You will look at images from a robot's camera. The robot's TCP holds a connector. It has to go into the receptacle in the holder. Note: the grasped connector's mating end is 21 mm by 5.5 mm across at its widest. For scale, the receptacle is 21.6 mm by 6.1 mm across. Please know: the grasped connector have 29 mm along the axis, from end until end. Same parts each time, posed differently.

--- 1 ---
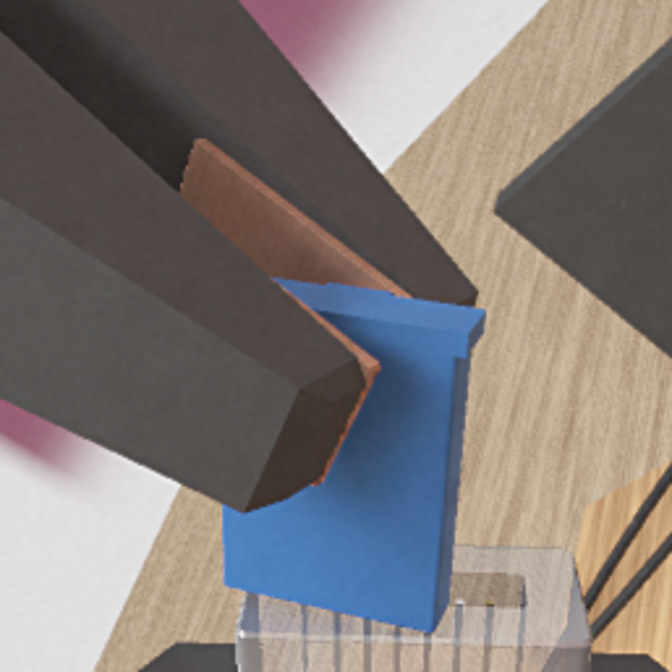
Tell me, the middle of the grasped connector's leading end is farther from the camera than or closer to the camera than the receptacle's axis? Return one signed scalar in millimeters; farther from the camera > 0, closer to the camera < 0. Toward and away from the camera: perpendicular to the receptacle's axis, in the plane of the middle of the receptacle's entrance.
-2.5

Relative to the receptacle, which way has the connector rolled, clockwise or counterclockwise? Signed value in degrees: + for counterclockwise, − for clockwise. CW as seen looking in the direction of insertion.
-16

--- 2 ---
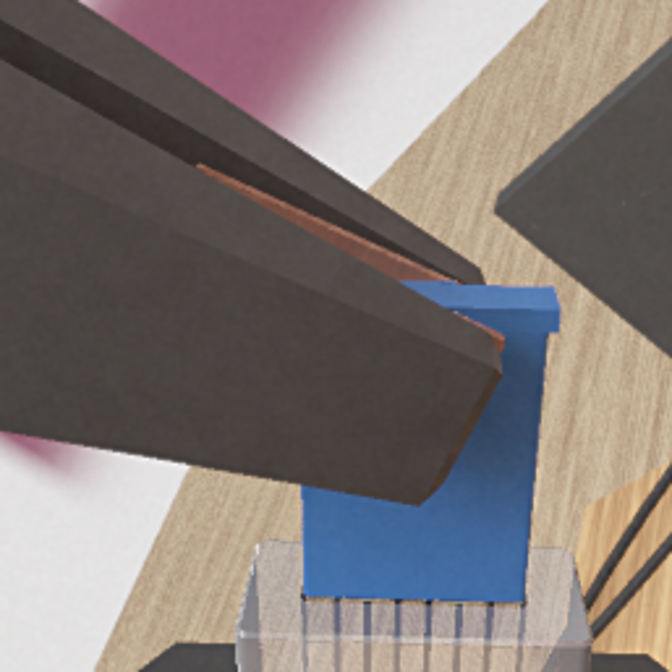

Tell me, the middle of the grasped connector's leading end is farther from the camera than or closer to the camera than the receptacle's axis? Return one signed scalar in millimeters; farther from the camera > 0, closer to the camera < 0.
0.0

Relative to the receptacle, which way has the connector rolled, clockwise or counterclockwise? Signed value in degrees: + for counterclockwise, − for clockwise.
0
